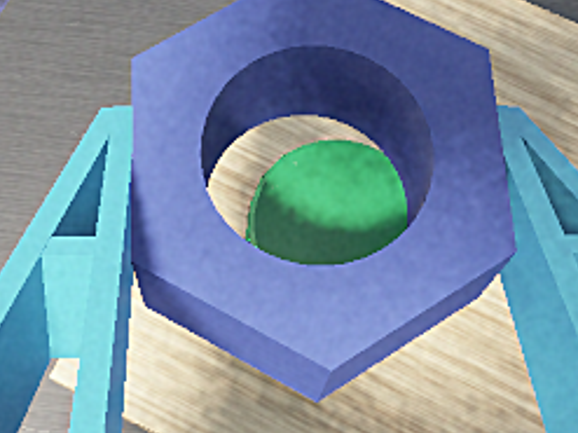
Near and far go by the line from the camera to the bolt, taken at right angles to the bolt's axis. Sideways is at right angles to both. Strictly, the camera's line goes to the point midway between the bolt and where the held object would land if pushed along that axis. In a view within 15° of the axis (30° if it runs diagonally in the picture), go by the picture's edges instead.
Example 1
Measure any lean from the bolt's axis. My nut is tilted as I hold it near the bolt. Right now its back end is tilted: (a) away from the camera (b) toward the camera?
a
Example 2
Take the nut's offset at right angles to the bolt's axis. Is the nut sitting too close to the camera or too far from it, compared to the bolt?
Too close
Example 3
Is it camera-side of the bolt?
Yes.
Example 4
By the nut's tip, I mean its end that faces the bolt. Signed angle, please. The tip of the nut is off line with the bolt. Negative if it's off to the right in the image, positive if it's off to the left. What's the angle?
-2°
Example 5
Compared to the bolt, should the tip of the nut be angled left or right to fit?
Left.
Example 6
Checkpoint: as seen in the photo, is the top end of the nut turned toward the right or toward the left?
left
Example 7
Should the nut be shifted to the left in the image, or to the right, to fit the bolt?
It should be shifted to the right.
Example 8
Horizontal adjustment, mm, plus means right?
4.6 mm
